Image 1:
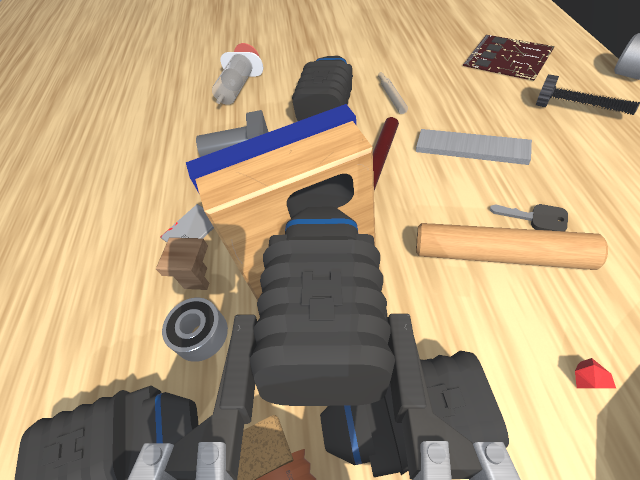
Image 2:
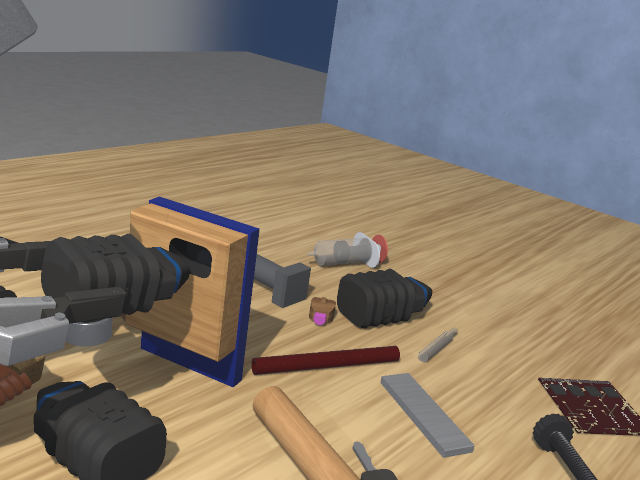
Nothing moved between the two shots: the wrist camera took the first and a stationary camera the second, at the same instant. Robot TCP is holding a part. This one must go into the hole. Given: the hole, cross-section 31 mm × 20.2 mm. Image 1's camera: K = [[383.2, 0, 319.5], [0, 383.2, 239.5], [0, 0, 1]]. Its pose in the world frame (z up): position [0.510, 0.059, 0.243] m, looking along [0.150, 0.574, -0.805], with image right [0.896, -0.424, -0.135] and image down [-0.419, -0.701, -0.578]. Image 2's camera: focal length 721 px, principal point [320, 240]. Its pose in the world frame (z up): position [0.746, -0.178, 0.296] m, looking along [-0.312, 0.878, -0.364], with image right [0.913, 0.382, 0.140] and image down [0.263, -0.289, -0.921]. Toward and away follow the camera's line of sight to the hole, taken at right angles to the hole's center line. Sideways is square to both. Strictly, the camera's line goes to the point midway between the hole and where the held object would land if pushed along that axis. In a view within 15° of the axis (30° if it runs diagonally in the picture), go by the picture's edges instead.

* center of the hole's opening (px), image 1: [321, 198]
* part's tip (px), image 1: [321, 214]
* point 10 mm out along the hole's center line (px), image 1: [330, 214]
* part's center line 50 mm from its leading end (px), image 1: [322, 312]
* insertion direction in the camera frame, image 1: [-0.37, -0.73, 0.58]
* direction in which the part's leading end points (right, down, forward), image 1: [0.00, -0.74, 0.67]
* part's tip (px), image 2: [182, 268]
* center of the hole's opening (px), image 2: [189, 258]
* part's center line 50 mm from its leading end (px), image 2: [106, 275]
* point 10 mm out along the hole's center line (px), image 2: [179, 263]
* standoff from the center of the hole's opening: 3.5 mm
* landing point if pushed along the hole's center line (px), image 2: [186, 266]
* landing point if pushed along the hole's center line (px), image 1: [318, 209]
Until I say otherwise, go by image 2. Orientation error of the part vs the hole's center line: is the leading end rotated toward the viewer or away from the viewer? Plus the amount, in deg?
toward, 12 degrees
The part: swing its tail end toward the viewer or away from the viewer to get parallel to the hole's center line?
toward
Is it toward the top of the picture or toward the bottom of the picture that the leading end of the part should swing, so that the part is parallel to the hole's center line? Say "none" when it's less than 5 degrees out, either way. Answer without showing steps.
up
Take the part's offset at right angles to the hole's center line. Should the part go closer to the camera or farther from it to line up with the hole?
Closer
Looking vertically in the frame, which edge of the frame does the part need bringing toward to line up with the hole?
The top edge
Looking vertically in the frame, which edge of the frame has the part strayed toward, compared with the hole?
The bottom edge
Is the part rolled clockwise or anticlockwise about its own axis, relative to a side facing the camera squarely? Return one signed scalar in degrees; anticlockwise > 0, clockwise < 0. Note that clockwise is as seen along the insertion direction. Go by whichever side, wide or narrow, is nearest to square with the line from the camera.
-33
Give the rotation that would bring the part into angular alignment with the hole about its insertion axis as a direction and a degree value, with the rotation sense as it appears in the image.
anticlockwise 9 deg
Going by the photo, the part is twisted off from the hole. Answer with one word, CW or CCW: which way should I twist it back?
CCW
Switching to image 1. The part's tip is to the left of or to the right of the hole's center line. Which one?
left
